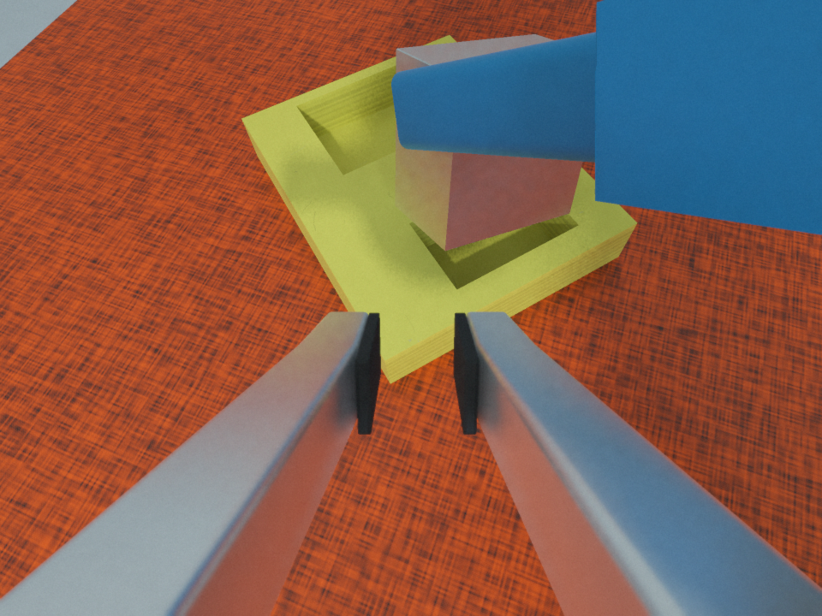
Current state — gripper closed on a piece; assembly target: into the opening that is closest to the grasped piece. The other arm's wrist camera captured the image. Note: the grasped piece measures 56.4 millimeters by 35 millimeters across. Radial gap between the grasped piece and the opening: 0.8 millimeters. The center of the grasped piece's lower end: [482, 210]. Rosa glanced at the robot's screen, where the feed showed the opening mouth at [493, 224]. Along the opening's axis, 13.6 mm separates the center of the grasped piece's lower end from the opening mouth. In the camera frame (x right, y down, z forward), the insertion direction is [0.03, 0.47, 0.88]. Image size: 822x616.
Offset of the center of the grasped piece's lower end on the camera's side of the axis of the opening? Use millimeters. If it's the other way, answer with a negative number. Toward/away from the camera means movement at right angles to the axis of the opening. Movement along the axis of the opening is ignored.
4.5

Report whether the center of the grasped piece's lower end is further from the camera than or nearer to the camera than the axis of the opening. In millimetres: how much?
nearer, 4.5 mm

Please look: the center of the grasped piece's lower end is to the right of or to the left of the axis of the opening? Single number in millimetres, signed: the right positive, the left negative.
-5.0

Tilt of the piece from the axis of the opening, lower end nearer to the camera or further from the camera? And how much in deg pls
nearer, 23°

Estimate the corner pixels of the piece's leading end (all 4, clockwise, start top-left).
[395, 206], [511, 177], [569, 214], [444, 251]

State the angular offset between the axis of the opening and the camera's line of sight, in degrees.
38°

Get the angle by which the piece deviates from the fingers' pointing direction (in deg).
71°

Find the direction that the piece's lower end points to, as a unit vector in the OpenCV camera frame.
[-0.03, 0.77, 0.63]

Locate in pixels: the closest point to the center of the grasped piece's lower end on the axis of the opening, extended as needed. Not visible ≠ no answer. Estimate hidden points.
[496, 202]

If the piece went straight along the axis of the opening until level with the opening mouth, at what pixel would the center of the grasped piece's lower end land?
[479, 231]

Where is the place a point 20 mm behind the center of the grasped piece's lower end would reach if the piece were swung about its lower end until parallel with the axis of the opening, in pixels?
[486, 173]
